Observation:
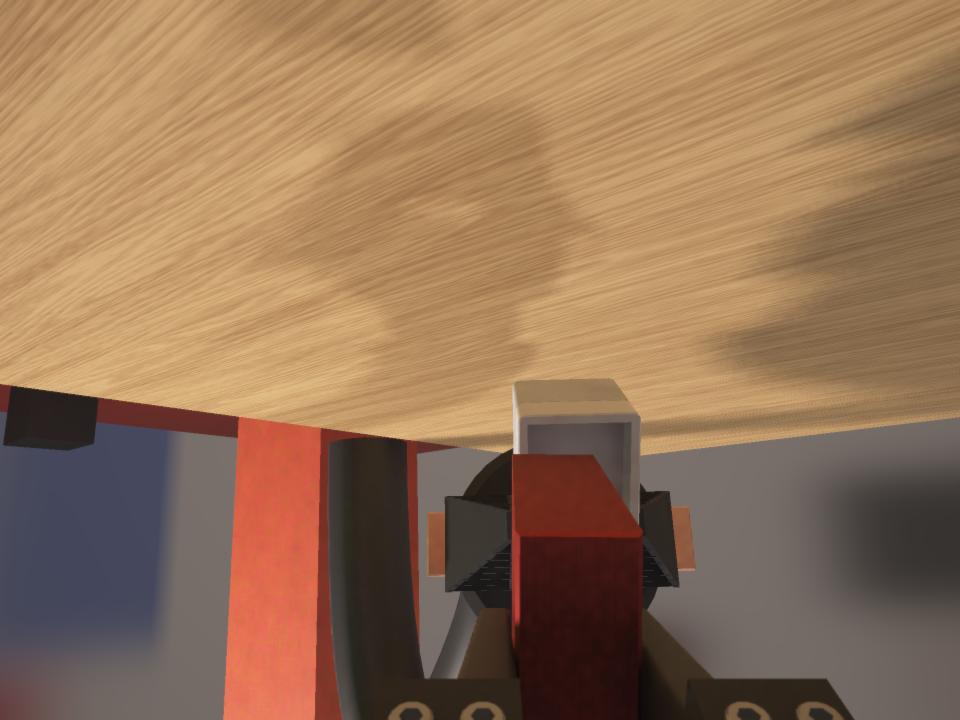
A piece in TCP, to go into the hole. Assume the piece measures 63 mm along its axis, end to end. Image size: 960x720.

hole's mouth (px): (579, 540)
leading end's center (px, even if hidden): (552, 573)
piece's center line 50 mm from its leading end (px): (570, 678)
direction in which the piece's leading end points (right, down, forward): [0.04, -0.05, 1.00]

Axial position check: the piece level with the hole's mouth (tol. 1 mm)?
no
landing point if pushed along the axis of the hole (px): (544, 532)

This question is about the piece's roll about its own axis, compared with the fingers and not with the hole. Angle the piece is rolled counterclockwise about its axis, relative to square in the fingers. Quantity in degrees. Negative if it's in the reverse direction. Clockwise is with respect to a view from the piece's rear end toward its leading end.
0.1

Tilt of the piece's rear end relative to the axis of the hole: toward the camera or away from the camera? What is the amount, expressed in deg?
toward, 9.7°

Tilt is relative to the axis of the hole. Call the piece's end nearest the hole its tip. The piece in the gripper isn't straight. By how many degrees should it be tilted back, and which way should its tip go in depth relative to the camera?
9.7°, tip toward the camera

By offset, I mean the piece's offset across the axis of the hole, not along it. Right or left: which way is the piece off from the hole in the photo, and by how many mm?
Left, 8.4 mm

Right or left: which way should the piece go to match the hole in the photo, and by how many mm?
Right, 8.4 mm

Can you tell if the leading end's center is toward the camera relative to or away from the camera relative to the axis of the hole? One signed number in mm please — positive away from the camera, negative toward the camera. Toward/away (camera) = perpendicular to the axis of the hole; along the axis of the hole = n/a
-4.1

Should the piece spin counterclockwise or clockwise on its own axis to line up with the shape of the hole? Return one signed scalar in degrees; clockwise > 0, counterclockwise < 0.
-1.3
